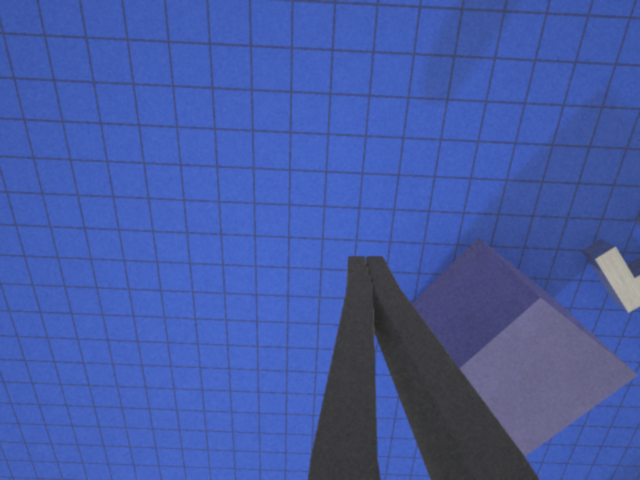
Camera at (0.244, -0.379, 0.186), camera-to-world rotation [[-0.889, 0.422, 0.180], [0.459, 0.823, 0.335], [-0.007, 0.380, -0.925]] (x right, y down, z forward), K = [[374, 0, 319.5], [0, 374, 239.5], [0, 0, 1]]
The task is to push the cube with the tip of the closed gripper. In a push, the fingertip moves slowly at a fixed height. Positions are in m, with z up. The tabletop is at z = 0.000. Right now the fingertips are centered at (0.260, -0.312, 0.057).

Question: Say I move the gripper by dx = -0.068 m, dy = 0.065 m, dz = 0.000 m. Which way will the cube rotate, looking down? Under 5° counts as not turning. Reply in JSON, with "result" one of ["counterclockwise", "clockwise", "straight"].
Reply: {"result": "clockwise"}

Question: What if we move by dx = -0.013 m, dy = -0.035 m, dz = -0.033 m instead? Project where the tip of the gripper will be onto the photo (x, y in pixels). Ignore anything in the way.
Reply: (351, 163)
